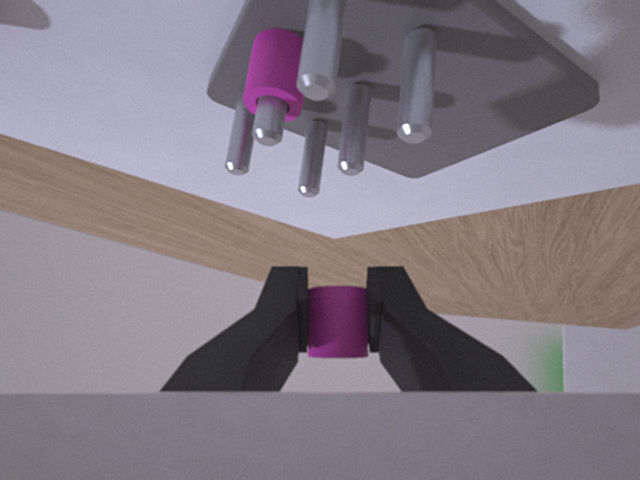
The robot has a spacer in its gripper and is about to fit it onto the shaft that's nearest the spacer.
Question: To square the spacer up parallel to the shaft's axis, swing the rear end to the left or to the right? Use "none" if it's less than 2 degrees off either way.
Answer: left
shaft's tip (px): (350, 172)
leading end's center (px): (337, 288)
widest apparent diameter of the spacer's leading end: 58 px
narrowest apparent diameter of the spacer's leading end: 7 px
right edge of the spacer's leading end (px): (366, 288)
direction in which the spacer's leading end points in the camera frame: [0.00, -0.97, 0.24]
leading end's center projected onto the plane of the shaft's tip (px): (350, 172)
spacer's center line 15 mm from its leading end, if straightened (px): (331, 342)
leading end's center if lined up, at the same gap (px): (337, 288)
